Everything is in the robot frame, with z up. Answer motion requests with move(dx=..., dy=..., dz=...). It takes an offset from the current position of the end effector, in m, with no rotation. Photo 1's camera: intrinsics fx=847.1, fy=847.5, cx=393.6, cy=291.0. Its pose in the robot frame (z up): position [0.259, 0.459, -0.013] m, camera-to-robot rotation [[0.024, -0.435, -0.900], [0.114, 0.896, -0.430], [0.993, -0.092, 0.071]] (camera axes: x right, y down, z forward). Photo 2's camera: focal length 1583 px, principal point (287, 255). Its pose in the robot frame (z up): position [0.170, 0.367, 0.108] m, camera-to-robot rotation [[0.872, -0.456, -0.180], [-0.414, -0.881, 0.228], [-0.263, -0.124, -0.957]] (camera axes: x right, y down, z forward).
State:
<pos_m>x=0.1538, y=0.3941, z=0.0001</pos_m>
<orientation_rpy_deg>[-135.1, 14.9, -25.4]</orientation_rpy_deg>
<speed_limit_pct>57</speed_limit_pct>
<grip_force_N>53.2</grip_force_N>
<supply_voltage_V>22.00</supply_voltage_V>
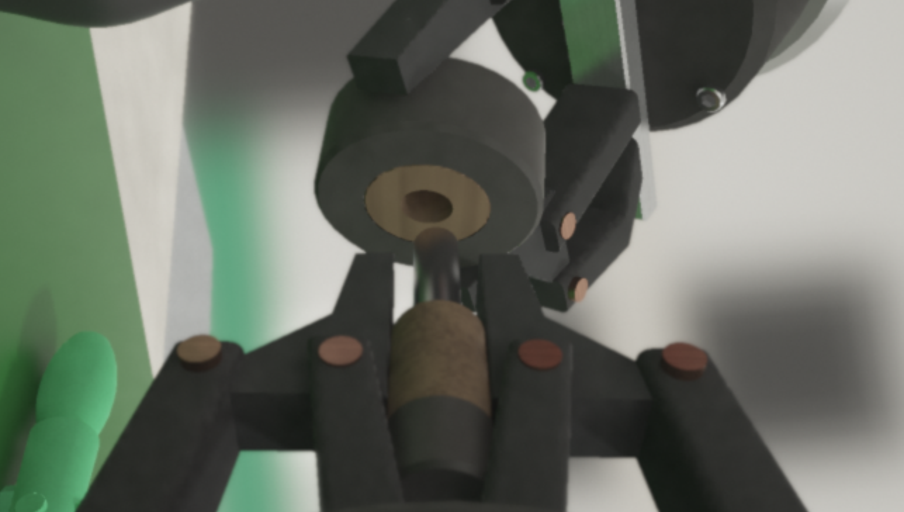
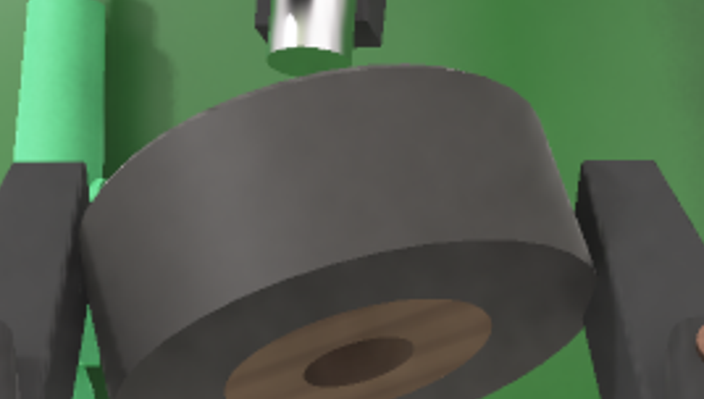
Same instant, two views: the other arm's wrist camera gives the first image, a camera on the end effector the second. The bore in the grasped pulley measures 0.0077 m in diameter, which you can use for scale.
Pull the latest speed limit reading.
57%

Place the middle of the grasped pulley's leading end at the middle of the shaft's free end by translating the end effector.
move(dx=0.0040, dy=0.0087, dz=-0.0001)
